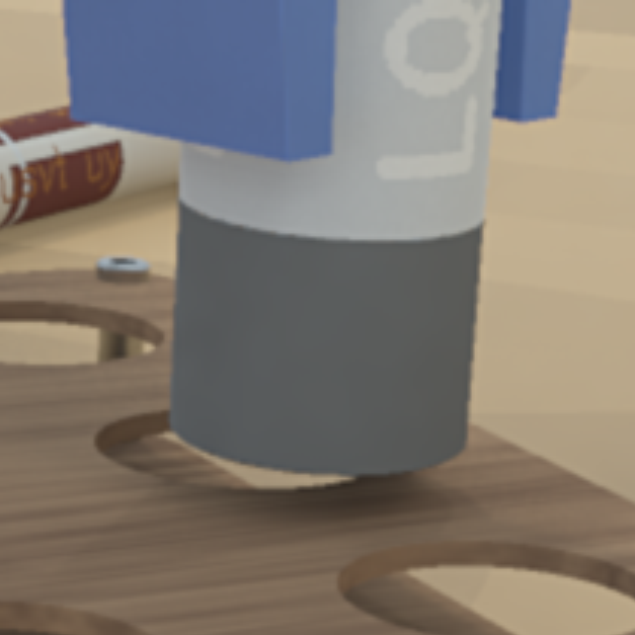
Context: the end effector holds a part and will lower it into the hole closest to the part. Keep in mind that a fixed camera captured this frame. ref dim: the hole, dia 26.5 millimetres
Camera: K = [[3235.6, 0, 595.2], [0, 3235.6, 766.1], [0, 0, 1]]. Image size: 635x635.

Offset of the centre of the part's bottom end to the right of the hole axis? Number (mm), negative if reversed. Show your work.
Lower end at (318, 434), hole at (240, 446)
Gap along the axis ≈ 5.1 mm
Pushed straight in, it lands at (315, 490)
Its miss has a component of 77.4 px right
Scale that way ≈ 11.2 px/mm
Offset = 77.4 / 11.2 = 6.9 mm
Final answer: 6.9
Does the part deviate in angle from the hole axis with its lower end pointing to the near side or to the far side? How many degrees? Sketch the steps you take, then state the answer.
If it were straight, the part would be seen about 75° from end-on
It's seen about 74° from end-on
Its upper end leans 75 - 74 = 1° to the near side, so its lower end points to the far side
Final answer: 1° to the far side
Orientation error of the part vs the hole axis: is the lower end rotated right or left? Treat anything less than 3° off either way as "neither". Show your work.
Lower end at (318, 434)
30 mm back along its center line: (339, 90)
If it were straight, that would be at (334, 89)
The difference has a component of 4.2 px right
At about 11.94 px/mm, that's 4.2 / 11.94 = 0.4 mm
Its upper end leans asin(0.4 / 30) = 1° that way, so its lower end points left
Final answer: neither
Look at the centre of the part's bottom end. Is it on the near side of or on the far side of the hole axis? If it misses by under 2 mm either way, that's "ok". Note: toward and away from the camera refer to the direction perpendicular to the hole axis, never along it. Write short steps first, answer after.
Lower end at (318, 434), hole at (240, 446)
Gap along the axis ≈ 5.1 mm
Pushed straight in, it lands at (315, 490)
Its miss has a component of 40.2 px to the near side
Scale that way ≈ 3.1 px/mm
Offset = 40.2 / 3.1 = 13.0 mm
Final answer: Near side
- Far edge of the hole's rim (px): (243, 408)
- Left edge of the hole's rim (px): (94, 438)
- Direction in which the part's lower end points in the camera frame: [-0.09, 0.92, 0.37]
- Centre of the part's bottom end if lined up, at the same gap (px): (242, 392)
